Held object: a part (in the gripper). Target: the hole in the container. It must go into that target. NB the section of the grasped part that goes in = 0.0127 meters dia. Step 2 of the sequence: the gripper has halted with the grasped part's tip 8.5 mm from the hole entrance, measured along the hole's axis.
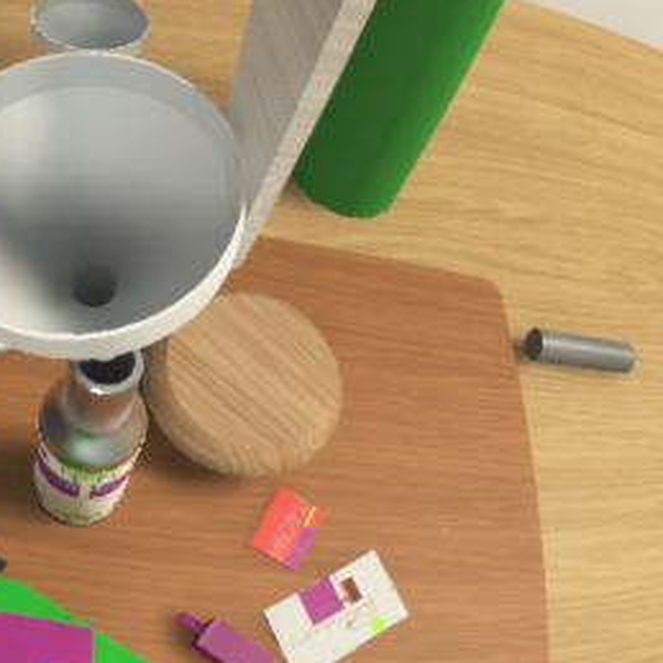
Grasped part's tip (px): (103, 343)
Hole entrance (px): (106, 359)
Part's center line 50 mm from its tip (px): (90, 267)
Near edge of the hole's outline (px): (100, 384)
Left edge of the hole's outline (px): (77, 353)
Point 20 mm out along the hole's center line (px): (113, 323)
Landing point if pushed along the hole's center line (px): (100, 358)
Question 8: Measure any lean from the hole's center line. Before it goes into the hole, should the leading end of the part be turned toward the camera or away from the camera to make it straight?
toward
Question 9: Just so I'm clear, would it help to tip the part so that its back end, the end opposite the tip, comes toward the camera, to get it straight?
No
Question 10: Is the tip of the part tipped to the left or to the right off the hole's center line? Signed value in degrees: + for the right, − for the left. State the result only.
7
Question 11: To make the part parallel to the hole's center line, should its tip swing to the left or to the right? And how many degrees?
Left, 7°
